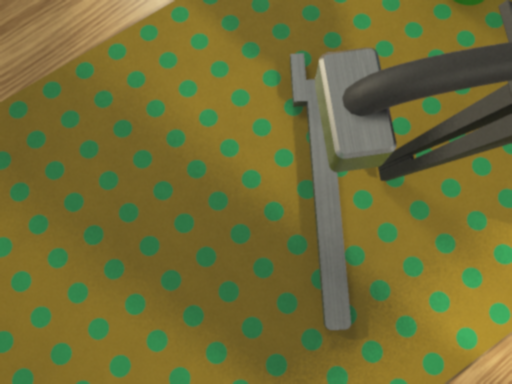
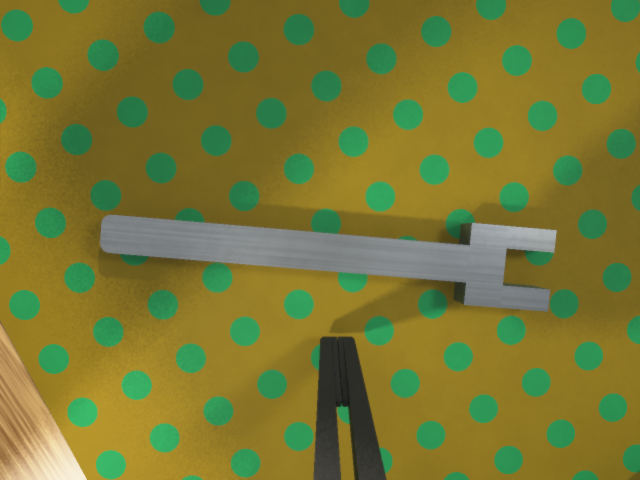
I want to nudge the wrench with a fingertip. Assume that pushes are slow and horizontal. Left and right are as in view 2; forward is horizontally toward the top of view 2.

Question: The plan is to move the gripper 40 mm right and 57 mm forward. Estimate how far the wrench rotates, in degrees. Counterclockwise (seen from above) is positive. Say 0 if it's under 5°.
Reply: 15
